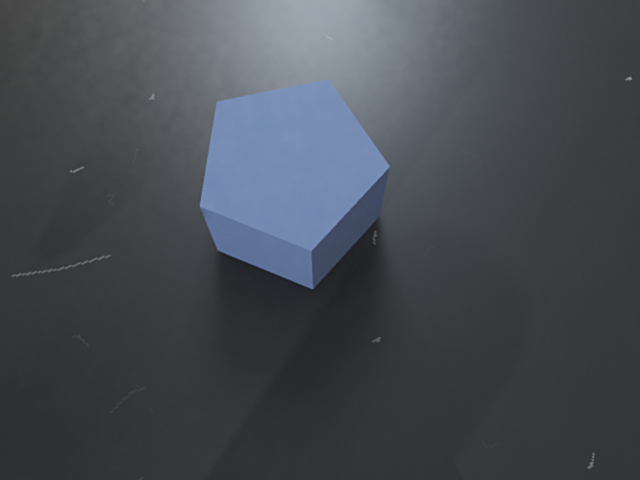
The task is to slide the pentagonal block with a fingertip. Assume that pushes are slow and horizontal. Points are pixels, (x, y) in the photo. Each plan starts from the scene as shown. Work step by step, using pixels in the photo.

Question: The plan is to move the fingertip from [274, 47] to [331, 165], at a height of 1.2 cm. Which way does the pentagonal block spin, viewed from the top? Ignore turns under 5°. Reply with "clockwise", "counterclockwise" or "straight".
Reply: Center of mass: [291, 185]
Looking along the push, its line passes 1.8 cm left of the center of mass.
Pushing on the left turns it clockwise.
Answer: clockwise

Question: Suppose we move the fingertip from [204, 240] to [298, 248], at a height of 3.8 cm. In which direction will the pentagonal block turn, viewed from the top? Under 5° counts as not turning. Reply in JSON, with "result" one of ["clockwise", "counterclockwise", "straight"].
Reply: Center of mass: [291, 185]
Looking along the push, its line passes 3.0 cm right of the center of mass.
Pushing on the right turns it counterclockwise.
Answer: {"result": "counterclockwise"}

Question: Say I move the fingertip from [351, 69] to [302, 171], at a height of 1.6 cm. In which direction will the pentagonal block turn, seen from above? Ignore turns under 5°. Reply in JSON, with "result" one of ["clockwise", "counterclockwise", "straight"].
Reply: Center of mass: [291, 185]
The line of the push goes through the center of mass.
That leaves almost no lever to turn it.
Answer: {"result": "straight"}

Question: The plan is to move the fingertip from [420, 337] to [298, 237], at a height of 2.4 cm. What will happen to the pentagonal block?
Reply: Center of mass: [291, 185]
Looking along the push, its line passes 1.4 cm left of the center of mass.
Pushing on the left turns it clockwise.
Answer: It slides, and turns clockwise by about 25° (seen from above).

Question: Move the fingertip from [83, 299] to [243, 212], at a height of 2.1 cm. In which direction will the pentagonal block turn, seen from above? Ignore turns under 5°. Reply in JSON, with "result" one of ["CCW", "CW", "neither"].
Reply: Center of mass: [291, 185]
The line of the push goes through the center of mass.
That leaves almost no lever to turn it.
Answer: {"result": "neither"}
